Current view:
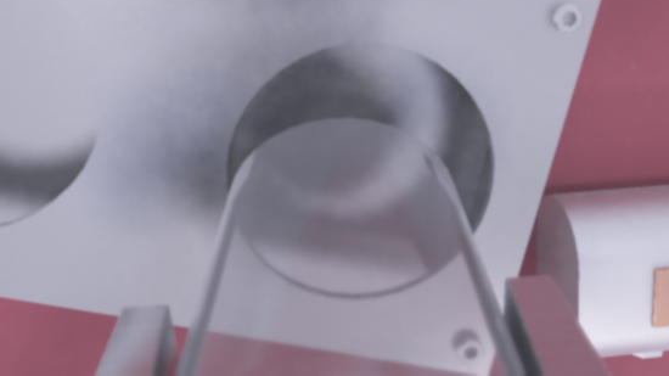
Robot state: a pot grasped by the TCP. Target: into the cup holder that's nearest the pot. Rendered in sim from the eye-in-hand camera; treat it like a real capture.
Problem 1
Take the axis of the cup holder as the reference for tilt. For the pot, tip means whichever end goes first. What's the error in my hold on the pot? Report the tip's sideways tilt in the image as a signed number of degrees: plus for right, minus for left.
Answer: 9°
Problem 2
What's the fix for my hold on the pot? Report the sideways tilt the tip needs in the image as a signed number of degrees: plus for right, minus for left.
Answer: -9°
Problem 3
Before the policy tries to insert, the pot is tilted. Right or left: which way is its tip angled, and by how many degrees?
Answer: Right, 9 degrees
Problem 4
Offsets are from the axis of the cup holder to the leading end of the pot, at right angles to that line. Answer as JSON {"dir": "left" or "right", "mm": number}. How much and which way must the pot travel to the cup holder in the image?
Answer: {"dir": "right", "mm": 5}
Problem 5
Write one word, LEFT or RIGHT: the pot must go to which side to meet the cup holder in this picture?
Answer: RIGHT
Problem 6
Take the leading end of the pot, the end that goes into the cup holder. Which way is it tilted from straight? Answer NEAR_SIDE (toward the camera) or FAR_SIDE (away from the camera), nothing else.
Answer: NEAR_SIDE
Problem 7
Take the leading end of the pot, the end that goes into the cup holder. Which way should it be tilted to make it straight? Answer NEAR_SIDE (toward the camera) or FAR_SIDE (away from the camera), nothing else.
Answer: FAR_SIDE
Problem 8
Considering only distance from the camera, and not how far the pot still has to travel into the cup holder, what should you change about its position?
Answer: Move it closer to the camera
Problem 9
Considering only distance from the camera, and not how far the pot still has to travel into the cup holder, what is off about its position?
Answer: It is too far from the camera
